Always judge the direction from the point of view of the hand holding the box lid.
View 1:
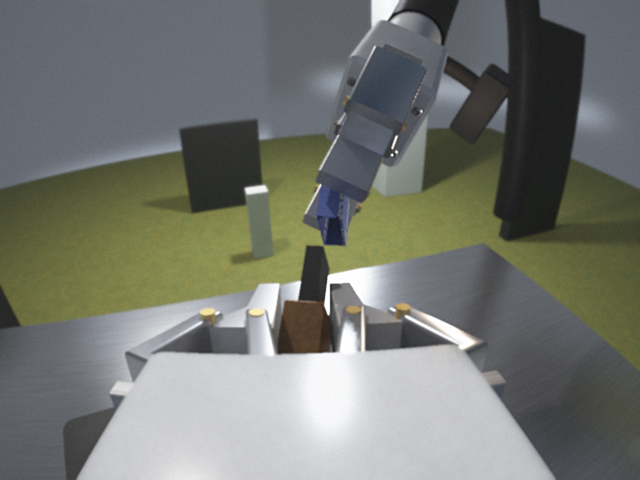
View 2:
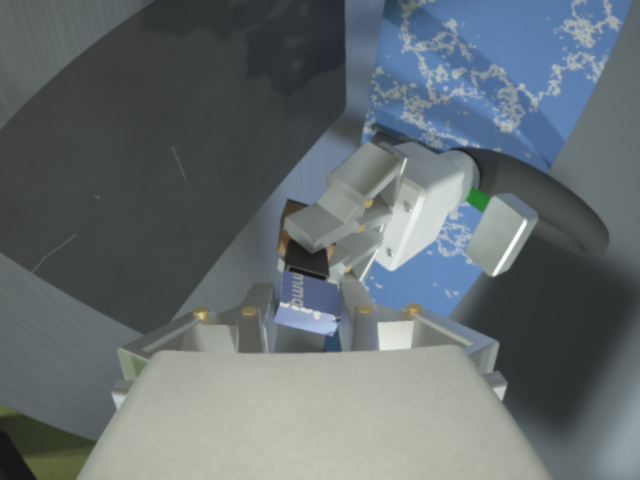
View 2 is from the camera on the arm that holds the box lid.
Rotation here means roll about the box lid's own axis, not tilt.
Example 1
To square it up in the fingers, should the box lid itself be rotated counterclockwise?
yes
